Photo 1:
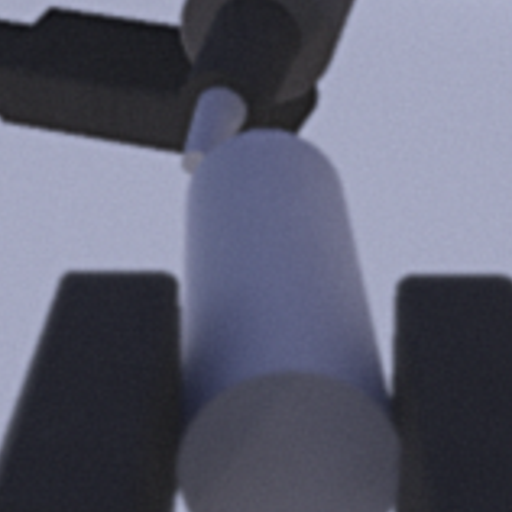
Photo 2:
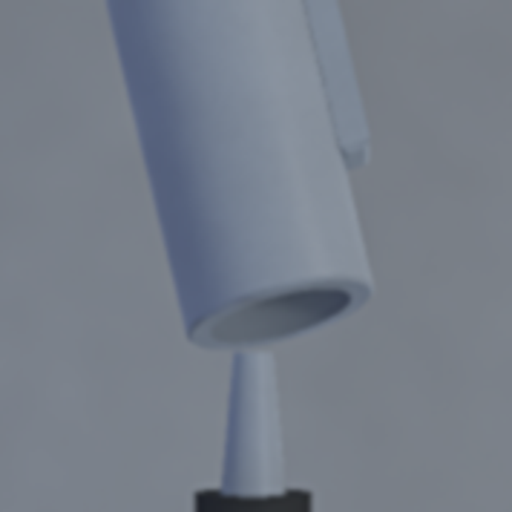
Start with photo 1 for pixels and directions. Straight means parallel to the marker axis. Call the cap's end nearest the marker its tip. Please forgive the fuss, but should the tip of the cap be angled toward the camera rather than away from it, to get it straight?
Yes
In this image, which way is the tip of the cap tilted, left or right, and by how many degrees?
Left, 8 degrees
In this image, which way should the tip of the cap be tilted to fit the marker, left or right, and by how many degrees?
Right, 8 degrees
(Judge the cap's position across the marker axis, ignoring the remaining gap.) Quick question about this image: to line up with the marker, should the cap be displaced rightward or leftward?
It should be displaced leftward.
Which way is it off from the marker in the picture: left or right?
Right
